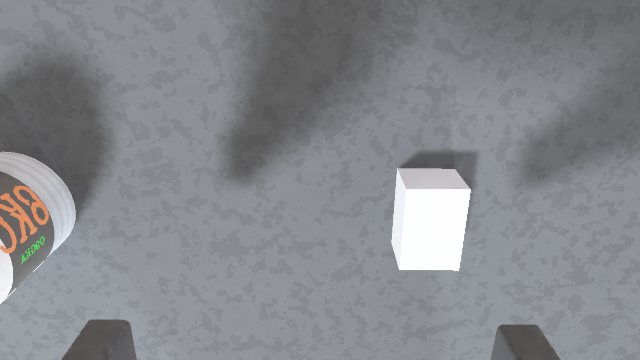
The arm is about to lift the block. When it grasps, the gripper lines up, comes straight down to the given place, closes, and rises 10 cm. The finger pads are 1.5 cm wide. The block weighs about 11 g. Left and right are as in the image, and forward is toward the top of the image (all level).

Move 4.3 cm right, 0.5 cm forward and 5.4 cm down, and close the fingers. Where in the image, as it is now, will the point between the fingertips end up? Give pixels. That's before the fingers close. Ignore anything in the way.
(438, 225)

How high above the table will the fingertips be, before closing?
1.4 cm

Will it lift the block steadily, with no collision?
Yes.
